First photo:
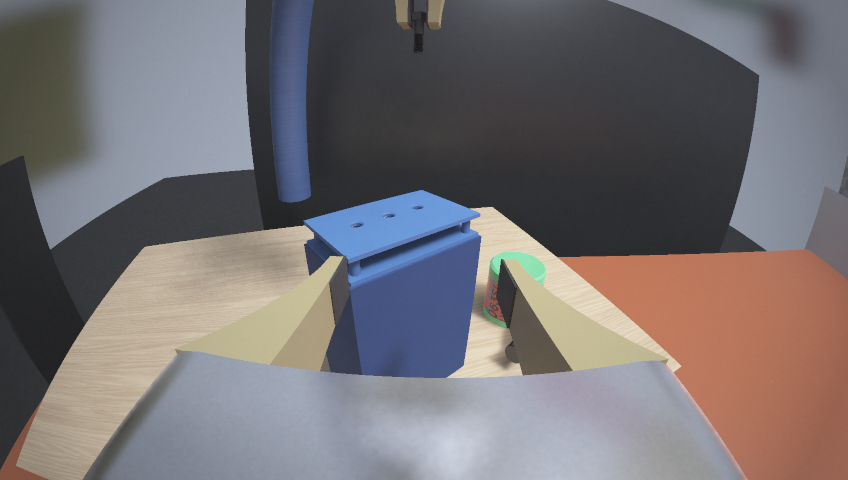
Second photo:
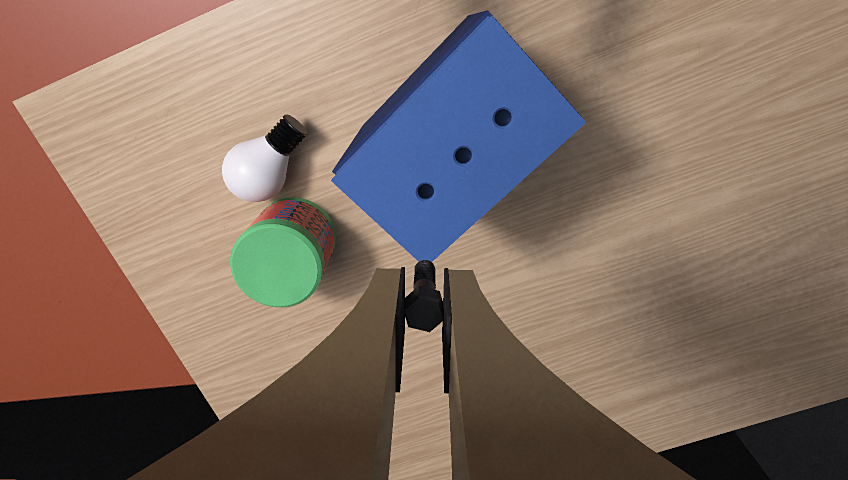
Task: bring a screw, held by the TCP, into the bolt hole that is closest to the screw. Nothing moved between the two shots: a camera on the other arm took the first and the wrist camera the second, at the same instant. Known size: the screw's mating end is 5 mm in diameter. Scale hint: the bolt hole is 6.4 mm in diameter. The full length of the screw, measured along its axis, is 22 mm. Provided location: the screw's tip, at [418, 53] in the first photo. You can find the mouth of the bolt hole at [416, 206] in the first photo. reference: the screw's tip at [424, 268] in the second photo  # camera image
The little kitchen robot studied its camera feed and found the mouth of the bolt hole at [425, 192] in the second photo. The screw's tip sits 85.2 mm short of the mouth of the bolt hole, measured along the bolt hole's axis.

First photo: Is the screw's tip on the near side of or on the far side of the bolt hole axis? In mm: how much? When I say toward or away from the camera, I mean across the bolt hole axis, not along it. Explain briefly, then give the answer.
The first photo: tip at [418, 53], bolt hole at [416, 206]
The second photo: tip at [424, 268], bolt hole at [425, 192]
Let g be the gap along the axis, d the offset away from the first photo's camera, and s the offset to the right in the first photo
s ≈ -0.9 mm
In the first photo it looks 77.4 mm out along the axis: 0.93 g + 0.36 d = 77.4
In the second photo it looks 18.0 mm out along the axis: 0.28 g + 0.95 d + 0.11 s = 18.0
Solving: g = 85.6 mm, d = -6.2 mm
=> 6.2 mm to the near side
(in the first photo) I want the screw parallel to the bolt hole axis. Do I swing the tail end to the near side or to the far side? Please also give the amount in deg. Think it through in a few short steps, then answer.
If it were straight, the screw would be seen about 96° from end-on
It's seen about 97° from end-on
Its tail end leans 97 - 96 = 1° to the far side, so its tip points to the near side
=> 1° to the near side
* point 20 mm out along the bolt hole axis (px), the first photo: [417, 173]
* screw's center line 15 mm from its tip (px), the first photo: [419, 25]
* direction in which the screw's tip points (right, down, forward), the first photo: [-0.03, 0.90, 0.44]
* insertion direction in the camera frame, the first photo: [-0.02, 0.89, 0.45]
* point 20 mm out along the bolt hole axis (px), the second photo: [425, 208]
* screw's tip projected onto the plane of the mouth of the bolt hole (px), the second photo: [426, 176]
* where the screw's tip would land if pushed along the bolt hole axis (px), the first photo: [415, 210]
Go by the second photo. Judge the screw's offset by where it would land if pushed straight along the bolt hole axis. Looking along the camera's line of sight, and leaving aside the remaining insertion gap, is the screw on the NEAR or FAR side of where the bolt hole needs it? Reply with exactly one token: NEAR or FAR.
NEAR
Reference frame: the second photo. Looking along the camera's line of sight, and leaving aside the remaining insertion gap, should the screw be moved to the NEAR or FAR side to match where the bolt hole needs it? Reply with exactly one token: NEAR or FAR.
FAR
